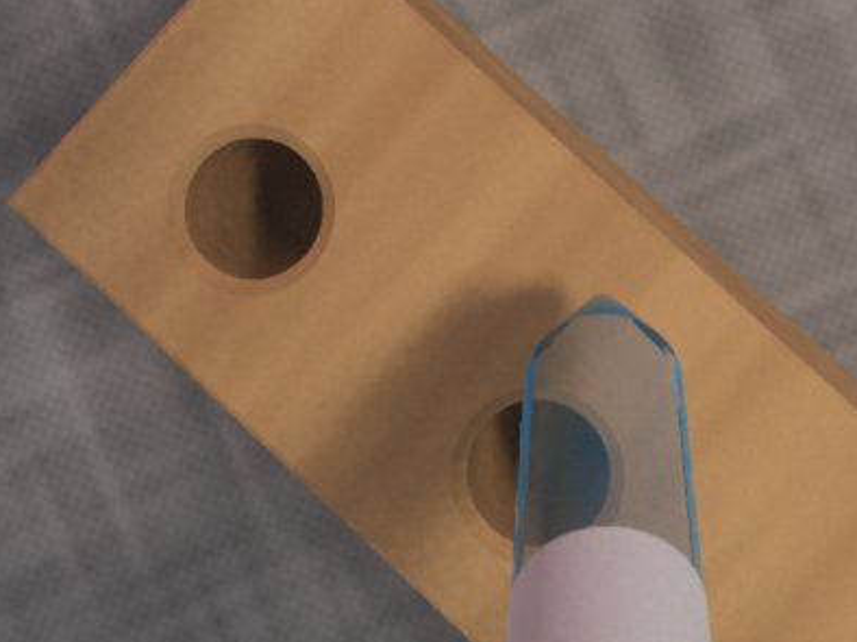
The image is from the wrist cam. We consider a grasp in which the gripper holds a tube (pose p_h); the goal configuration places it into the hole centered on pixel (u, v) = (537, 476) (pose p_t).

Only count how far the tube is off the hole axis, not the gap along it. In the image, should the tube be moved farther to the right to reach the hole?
No
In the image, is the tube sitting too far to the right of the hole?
Yes
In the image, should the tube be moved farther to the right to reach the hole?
No
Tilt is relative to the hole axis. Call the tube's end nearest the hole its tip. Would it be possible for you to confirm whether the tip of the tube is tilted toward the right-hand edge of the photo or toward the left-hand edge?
It is tilted toward the left-hand edge.
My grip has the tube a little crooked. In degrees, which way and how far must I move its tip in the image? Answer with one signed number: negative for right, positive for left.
-2°
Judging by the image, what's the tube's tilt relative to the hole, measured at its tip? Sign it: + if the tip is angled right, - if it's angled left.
-2°
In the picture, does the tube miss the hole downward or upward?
It misses upward in the picture.
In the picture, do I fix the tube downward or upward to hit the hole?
Fix it downward in the picture.
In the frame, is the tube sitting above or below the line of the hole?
Above
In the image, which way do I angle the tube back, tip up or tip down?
Tip down
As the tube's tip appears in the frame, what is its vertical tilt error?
Tip tilted up
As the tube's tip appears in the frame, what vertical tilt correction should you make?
Tip tilted down
